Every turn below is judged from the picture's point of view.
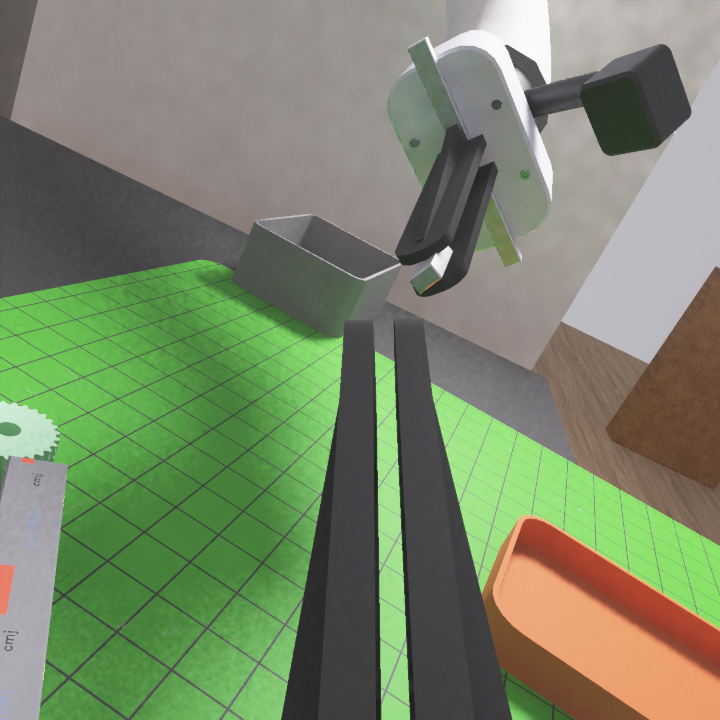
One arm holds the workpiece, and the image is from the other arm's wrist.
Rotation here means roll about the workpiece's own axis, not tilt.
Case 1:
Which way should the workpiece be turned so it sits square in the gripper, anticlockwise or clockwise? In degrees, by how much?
15° clockwise
